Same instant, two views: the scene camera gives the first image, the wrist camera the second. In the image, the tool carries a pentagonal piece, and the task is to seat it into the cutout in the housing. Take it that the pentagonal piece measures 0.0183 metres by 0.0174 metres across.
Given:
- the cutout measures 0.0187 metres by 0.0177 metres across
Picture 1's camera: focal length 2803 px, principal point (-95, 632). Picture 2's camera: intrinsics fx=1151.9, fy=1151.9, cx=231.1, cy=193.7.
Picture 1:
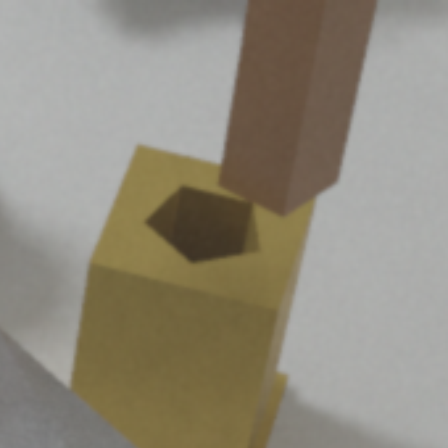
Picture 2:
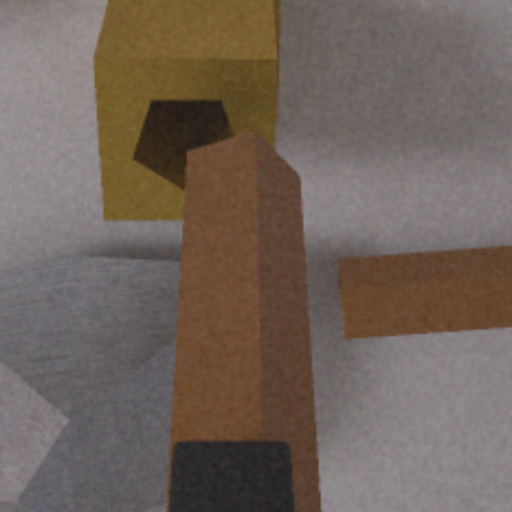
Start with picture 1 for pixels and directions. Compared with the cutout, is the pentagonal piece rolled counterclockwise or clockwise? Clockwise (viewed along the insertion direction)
counterclockwise
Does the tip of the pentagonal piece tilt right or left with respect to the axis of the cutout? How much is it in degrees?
1° right
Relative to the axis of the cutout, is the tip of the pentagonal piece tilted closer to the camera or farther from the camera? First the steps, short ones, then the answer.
If it were straight, the pentagonal piece would be seen about 52° from end-on
It's seen about 43° from end-on
Its rear end leans 52 - 43 = 9° closer to the camera, so its tip points farther from the camera
=> farther
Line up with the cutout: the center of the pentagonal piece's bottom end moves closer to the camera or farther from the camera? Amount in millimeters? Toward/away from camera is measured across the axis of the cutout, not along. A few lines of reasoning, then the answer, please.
Picture 1: tip at (275, 169), cutout at (206, 224)
Picture 2: tip at (239, 178), cutout at (187, 142)
Let g be the gap along the axis, d the offset away from picture 1's camera, and s the offset to the right in picture 1
s ≈ 8.7 mm
In picture 1 it looks 9.9 mm out along the axis: 0.77 g + 0.63 d - 0.01 s = 9.9
In picture 2 it looks 4.9 mm out along the axis: 0.47 g - 0.87 d - 0.16 s = 4.9
Solving: g = 13.1 mm, d = -0.2 mm
=> 0.2 mm farther
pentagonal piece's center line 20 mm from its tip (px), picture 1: (293, 75)
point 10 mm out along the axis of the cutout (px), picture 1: (215, 174)
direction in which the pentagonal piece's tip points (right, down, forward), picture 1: [-0.02, 0.54, 0.84]
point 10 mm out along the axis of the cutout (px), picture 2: (185, 172)
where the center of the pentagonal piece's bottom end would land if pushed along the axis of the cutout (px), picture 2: (238, 139)
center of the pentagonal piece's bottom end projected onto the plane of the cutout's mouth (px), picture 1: (261, 235)
